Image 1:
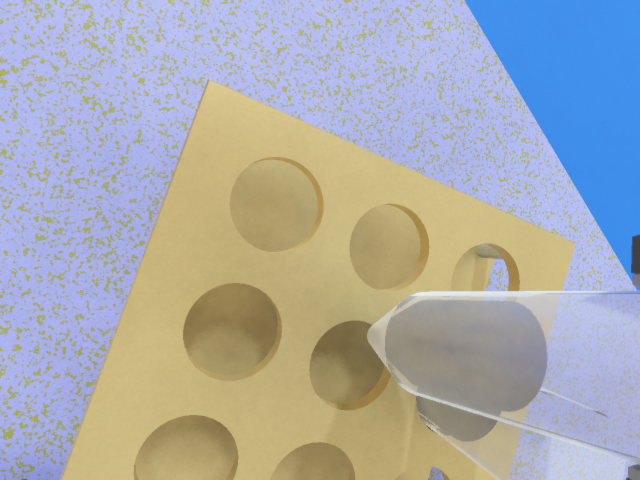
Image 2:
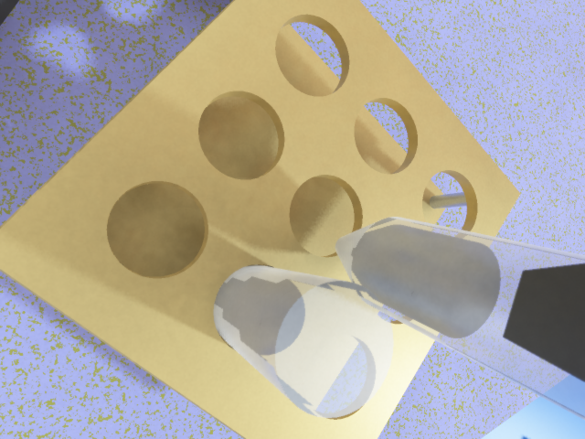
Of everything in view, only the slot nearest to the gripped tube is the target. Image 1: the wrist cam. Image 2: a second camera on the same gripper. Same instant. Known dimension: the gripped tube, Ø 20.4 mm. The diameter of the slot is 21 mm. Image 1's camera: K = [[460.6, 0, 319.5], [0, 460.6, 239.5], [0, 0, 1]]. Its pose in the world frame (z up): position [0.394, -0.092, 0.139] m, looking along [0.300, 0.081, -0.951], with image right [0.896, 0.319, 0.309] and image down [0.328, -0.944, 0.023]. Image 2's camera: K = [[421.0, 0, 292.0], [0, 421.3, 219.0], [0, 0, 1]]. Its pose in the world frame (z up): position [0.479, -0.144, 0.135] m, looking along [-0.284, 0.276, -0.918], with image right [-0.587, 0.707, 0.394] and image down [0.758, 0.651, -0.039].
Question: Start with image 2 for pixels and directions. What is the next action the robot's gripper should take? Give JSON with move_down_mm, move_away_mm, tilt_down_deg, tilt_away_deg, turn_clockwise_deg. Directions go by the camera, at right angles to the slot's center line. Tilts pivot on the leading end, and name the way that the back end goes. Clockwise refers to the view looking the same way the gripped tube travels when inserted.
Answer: {"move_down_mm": -7.8, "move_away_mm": -4.0, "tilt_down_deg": -11, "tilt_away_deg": -4, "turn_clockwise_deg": 0}
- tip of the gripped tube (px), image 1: (376, 335)
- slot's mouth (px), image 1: (352, 365)
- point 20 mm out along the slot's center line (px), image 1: (391, 394)
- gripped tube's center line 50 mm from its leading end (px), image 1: (576, 365)
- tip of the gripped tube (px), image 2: (343, 246)
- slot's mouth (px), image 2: (327, 215)
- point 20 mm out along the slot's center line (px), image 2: (372, 211)
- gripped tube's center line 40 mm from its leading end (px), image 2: (472, 292)
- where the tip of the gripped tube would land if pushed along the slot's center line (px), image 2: (342, 246)
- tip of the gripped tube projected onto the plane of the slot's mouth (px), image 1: (375, 335)
